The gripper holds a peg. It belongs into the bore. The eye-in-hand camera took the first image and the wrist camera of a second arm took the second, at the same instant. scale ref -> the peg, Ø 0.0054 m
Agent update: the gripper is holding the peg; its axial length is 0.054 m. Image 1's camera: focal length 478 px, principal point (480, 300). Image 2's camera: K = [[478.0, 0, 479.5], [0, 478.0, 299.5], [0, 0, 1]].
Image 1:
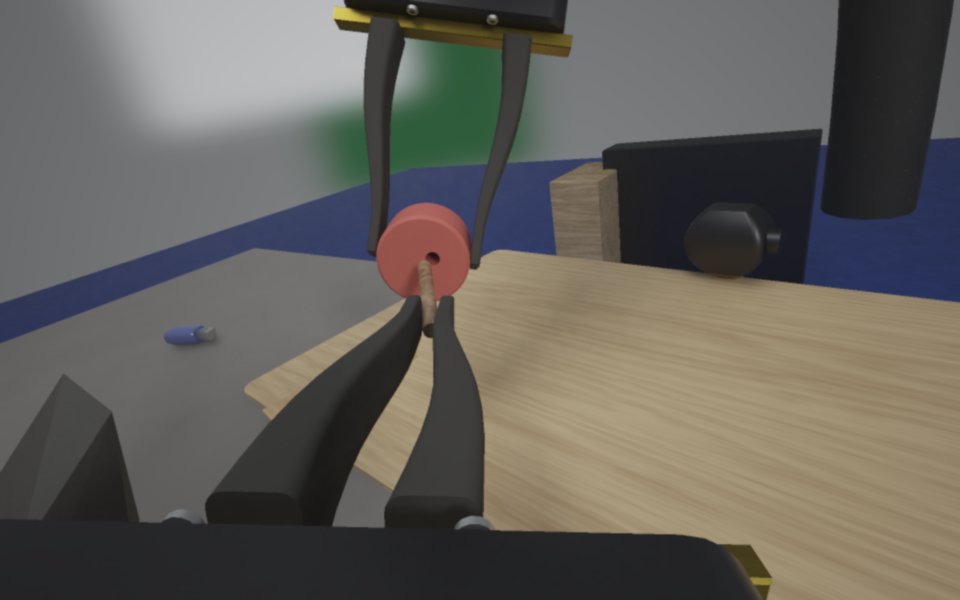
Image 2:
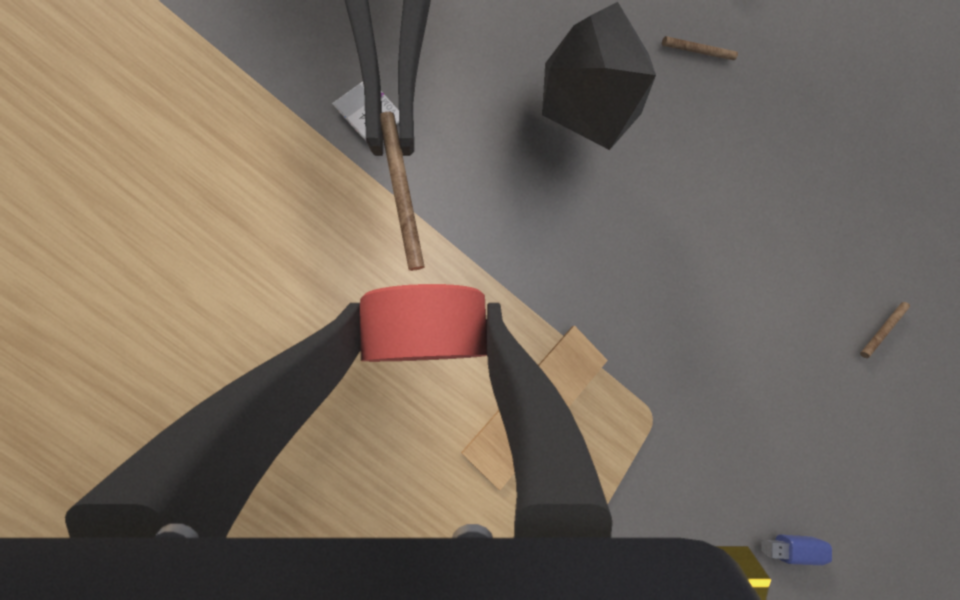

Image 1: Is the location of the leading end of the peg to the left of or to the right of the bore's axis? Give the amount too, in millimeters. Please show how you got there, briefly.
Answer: Tip at (424, 266), bore at (432, 258)
Gap along the axis ≈ 8.5 mm
Pushed straight in, it lands at (427, 259)
Its miss has a component of 5.2 px to the left
Scale that way ≈ 2.38 px/mm
Offset = 5.2 / 2.38 = 2.2 mm
So: 2.2 mm left
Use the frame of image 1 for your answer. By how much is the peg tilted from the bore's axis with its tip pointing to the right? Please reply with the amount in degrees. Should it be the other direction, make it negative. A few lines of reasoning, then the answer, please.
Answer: Tip at (424, 266)
50 mm back along its center line: (430, 324)
If it were straight, that would be at (405, 325)
The difference has a component of 24.3 px to the right
At about 3.2 px/mm, that's 24.3 / 3.2 = 7.6 mm
Its back end leans asin(7.6 / 50) = 9° that way, so its tip points to the left
So: -9
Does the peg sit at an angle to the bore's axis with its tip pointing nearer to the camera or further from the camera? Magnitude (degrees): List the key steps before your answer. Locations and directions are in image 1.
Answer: Tip at (424, 266)
50 mm back along its center line: (430, 324)
If it were straight, that would be at (405, 325)
The difference has a component of 7.4 px nearer to the camera
At about 2.77 px/mm, that's 7.4 / 2.77 = 2.7 mm
Its back end leans asin(2.7 / 50) = 3° that way, so its tip points further from the camera
So: 3° further
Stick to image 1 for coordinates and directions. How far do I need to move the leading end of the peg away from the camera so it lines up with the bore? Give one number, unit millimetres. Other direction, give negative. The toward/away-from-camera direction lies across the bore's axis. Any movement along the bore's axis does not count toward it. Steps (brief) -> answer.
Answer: Image 1: tip at (424, 266), bore at (432, 258)
Image 2: tip at (416, 268), bore at (409, 294)
Let g be the gap along the axis, d the offset away from image 1's camera, and s the offset to the right in image 1
s ≈ -2.2 mm
In image 1 it looks 3.9 mm out along the axis: 0.37 g + 0.93 d + 0.01 s = 3.9
In image 2 it looks 8.4 mm out along the axis: 0.99 g - 0.16 d - 0.06 s = 8.4
Solving: g = 8.5 mm, d = 0.8 mm
So: -0.8
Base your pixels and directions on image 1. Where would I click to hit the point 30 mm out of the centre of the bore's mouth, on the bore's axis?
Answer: (423, 288)
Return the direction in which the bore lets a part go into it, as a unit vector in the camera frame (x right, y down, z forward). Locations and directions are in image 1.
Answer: [0.02, -0.44, 0.90]
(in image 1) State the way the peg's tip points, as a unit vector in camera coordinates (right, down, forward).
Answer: [-0.14, -0.43, 0.89]
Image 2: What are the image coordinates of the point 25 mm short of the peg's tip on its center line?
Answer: (402, 195)
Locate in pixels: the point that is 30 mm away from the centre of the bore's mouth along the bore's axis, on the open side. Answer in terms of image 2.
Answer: (407, 204)
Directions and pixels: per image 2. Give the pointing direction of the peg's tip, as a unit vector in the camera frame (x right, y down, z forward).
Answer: [0.21, 0.97, -0.13]
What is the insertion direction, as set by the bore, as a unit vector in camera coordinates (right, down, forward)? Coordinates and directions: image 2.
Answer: [0.05, 0.99, -0.15]
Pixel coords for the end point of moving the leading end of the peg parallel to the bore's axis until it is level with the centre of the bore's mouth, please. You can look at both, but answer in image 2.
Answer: (417, 294)
